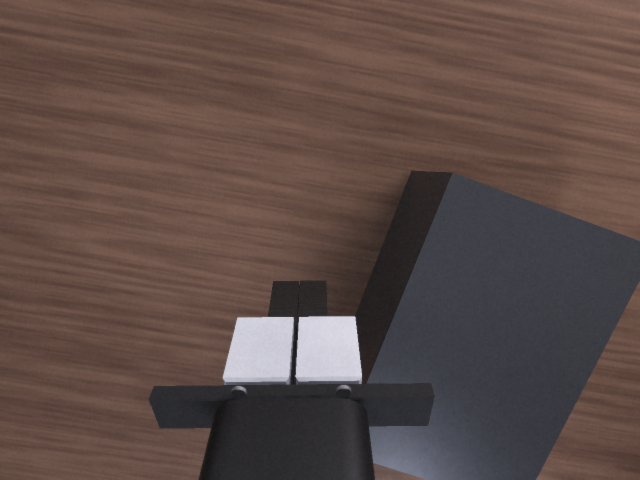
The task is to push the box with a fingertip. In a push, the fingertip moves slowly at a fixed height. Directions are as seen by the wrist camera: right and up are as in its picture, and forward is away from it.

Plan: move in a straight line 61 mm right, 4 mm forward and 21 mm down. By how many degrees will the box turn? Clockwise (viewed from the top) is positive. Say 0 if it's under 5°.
0
